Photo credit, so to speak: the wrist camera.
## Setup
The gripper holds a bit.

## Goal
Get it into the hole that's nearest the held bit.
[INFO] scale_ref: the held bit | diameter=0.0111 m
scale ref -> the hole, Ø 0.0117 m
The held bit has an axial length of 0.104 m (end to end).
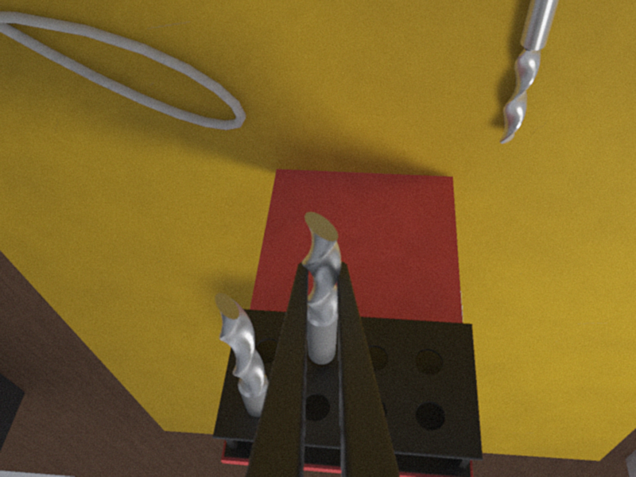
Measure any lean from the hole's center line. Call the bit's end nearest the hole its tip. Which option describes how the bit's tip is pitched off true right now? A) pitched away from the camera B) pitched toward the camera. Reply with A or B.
A
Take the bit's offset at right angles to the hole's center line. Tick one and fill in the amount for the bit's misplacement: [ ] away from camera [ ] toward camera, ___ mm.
Toward camera, 2 mm
